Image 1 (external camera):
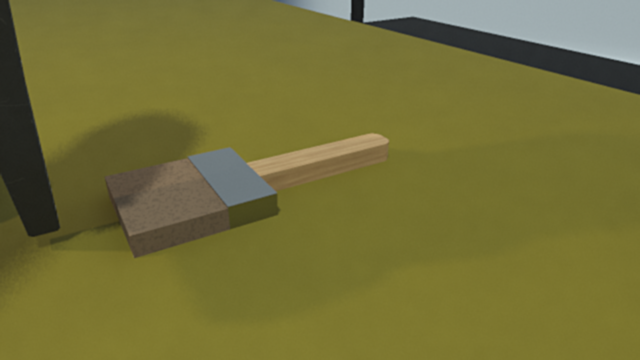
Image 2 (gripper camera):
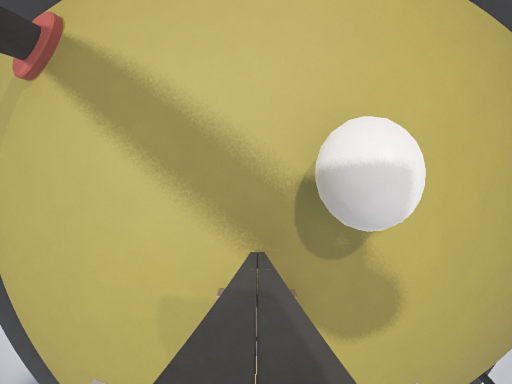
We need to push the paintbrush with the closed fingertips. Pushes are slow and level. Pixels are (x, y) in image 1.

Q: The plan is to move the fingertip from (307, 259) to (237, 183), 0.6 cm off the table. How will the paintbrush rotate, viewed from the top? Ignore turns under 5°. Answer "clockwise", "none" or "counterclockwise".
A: none

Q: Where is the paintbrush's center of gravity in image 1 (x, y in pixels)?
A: (237, 182)
